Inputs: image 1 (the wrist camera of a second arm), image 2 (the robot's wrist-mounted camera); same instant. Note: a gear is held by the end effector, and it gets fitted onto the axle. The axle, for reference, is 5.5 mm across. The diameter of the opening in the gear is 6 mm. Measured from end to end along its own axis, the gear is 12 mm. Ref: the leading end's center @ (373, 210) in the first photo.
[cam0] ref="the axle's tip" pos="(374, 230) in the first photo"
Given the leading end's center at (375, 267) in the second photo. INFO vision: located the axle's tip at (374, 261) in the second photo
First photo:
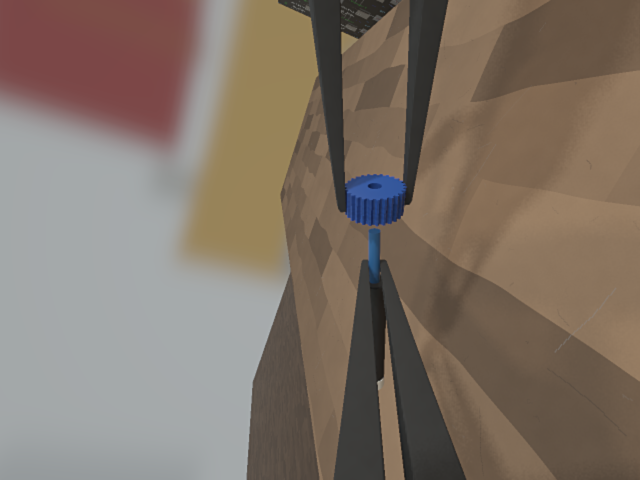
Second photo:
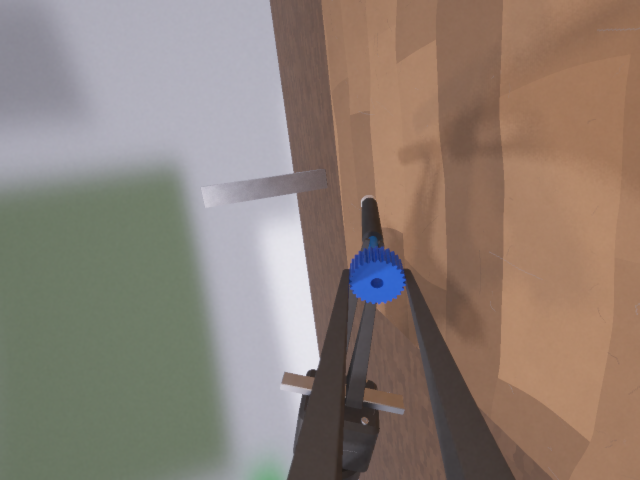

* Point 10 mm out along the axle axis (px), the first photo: (374, 210)
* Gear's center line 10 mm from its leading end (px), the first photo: (374, 190)
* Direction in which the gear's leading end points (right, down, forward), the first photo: [0.07, 0.83, 0.56]
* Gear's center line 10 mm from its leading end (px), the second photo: (376, 280)
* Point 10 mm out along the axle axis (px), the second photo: (375, 271)
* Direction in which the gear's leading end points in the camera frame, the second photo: [0.11, -0.50, 0.86]
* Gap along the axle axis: 9.2 mm
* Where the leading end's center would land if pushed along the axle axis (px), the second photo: (374, 259)
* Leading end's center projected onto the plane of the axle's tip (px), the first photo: (373, 229)
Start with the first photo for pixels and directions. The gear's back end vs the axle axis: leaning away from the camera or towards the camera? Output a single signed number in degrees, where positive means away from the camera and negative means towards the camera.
-6
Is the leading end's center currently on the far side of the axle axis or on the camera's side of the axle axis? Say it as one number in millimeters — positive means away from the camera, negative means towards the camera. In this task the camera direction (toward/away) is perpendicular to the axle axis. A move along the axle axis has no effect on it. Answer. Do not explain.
1.6
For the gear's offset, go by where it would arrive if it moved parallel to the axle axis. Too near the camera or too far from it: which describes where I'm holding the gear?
Too far from it.
